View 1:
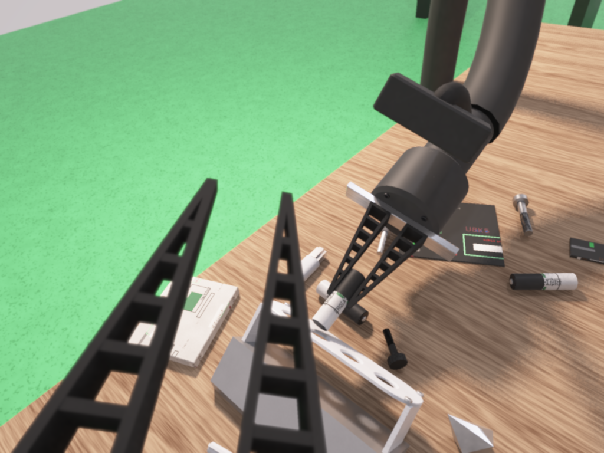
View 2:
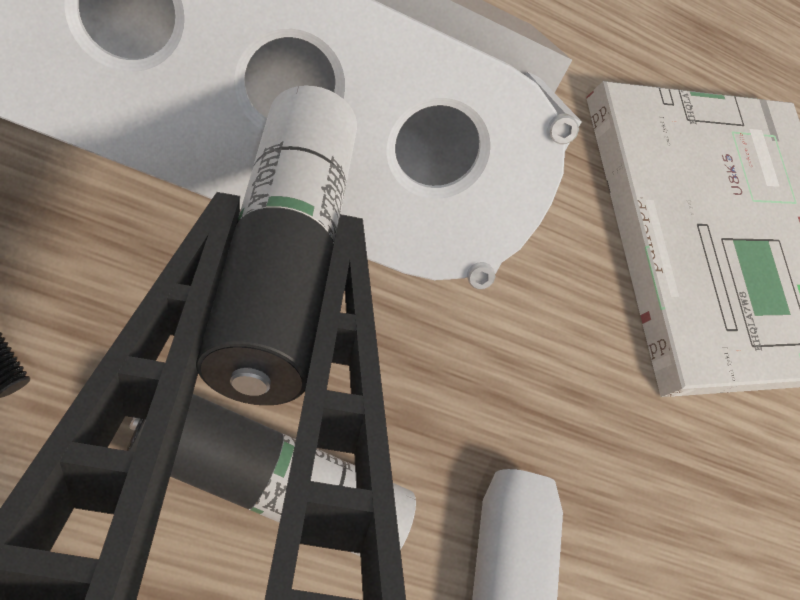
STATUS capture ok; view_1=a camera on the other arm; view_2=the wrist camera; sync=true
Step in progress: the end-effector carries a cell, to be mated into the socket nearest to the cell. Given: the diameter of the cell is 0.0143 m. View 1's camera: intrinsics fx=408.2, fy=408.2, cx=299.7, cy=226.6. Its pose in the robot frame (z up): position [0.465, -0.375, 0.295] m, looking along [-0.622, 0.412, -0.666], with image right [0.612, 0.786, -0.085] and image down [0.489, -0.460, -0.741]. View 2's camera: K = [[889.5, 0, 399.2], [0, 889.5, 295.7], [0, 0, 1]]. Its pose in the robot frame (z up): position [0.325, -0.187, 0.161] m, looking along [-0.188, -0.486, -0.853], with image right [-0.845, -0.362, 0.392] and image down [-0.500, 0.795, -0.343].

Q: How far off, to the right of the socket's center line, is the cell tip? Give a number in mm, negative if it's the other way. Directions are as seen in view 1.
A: -3.8
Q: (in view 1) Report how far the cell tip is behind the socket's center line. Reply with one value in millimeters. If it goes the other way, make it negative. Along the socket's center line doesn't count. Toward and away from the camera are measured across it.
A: 4.4
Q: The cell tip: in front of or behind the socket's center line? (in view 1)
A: behind
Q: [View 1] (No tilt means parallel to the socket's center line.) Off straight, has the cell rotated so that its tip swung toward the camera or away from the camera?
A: Toward the camera
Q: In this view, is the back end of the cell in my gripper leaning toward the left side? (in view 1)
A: No
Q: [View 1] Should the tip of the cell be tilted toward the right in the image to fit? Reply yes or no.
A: yes
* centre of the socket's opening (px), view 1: (320,334)
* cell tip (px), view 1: (319,325)
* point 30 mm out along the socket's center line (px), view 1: (339,297)
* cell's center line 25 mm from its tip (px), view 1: (339,299)
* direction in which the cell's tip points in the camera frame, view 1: [-0.62, 0.70, -0.36]
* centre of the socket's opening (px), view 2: (290,85)
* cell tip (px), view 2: (313,120)
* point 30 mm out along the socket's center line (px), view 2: (287,142)
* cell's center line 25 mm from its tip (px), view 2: (286,233)
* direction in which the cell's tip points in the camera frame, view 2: [0.10, -0.77, 0.62]
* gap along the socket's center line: 4.7 mm
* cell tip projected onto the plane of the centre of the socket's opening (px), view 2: (313,111)
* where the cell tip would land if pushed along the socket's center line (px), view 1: (316,331)
